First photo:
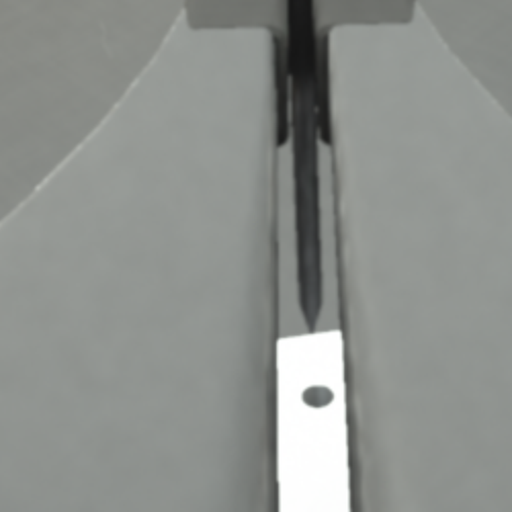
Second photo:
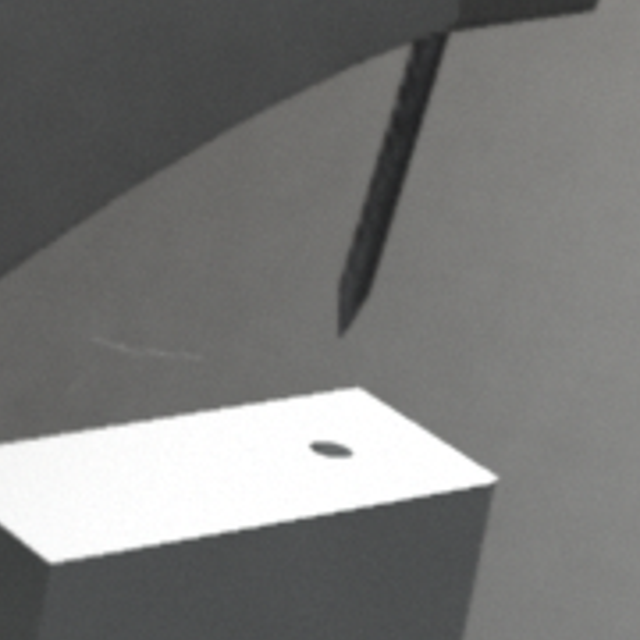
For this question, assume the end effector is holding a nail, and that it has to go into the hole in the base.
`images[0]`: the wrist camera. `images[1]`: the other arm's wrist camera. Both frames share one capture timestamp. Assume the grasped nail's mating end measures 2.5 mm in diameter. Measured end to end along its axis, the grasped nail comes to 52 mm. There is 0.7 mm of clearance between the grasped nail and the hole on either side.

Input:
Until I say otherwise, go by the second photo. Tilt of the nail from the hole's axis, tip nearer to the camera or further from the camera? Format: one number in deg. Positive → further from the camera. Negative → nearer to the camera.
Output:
-4
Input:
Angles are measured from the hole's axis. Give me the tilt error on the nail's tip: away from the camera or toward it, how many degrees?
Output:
Toward the camera, 4°
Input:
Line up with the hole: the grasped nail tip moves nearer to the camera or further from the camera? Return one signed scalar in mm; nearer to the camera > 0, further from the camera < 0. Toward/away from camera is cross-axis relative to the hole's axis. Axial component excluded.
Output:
-0.1
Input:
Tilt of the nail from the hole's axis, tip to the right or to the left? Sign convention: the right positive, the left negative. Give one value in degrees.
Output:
-6
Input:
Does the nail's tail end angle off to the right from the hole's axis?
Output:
Yes
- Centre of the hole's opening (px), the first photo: (317, 396)
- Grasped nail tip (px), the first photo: (311, 333)
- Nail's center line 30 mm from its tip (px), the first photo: (301, 58)
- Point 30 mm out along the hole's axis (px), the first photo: (310, 155)
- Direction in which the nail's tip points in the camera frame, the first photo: [0.03, 0.95, 0.32]
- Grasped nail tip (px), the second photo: (340, 336)
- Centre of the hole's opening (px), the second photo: (331, 449)
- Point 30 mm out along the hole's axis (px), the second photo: (403, 75)
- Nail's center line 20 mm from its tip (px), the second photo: (416, 86)
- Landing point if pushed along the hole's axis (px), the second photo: (318, 448)
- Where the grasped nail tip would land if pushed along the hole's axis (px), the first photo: (313, 402)
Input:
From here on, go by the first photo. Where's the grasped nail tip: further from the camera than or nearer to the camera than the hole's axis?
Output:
Nearer
